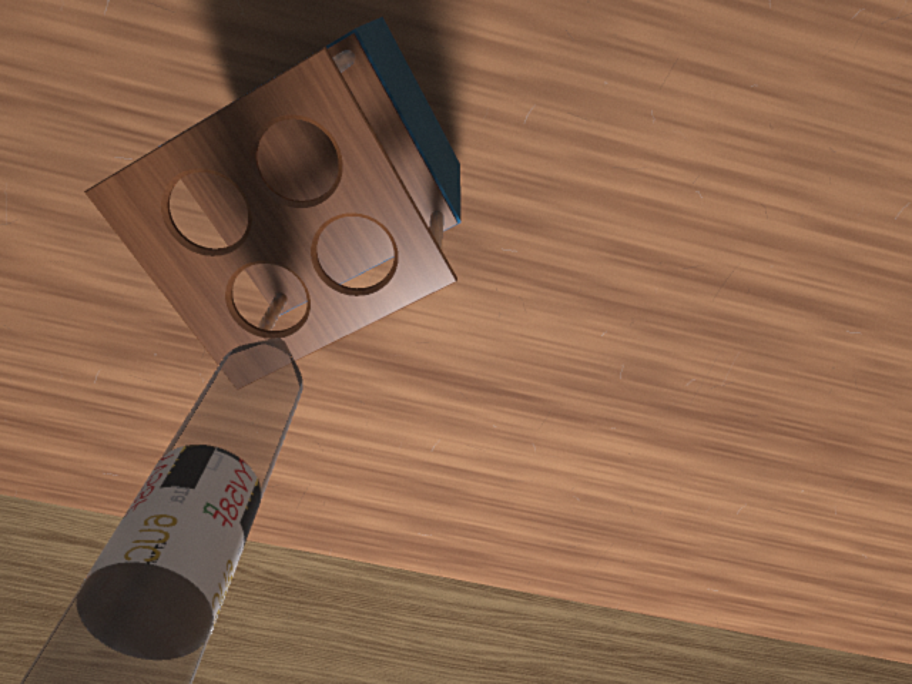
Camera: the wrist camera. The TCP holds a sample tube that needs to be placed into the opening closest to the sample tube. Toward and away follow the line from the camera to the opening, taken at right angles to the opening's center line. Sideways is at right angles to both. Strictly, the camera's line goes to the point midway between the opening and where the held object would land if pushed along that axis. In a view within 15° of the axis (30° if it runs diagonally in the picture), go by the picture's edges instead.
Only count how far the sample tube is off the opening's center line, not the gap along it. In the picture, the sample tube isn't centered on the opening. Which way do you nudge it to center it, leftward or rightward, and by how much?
Leftward, 9 mm
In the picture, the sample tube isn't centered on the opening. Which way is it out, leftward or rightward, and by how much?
Rightward, 9 mm
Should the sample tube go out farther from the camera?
No
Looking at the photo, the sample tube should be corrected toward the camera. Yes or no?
Yes
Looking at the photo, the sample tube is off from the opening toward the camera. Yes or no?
No
